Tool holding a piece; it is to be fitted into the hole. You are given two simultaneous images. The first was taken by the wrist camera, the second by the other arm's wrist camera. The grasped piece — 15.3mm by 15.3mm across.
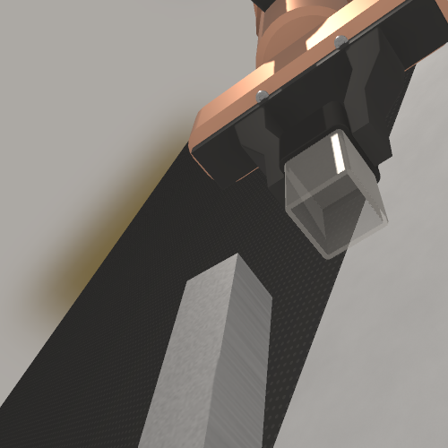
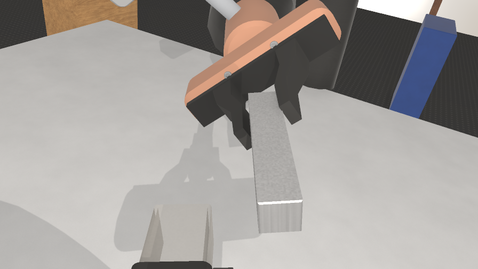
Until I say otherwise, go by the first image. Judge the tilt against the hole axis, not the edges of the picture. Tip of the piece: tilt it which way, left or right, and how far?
2° to the left

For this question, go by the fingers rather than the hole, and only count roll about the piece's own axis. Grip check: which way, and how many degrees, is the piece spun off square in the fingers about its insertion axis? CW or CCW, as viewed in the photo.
CCW 31°

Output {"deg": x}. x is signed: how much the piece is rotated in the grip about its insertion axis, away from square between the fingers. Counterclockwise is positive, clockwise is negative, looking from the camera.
{"deg": 31}

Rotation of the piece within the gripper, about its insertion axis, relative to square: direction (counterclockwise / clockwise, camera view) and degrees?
counterclockwise, 31°

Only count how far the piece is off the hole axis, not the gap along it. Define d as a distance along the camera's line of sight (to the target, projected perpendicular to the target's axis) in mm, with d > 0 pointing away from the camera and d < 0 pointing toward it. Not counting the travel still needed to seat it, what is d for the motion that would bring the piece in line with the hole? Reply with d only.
-18.9

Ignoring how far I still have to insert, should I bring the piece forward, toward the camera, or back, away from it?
I should bring it forward.

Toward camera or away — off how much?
18.9 mm away from the camera.

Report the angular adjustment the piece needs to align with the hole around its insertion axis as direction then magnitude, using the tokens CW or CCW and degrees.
CCW 3

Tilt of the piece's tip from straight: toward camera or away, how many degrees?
Away, 3°

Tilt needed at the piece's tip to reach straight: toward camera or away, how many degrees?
Toward, 3°

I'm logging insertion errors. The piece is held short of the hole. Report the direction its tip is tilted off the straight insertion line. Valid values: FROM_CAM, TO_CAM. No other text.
FROM_CAM

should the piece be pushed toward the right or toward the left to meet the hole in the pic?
toward the right
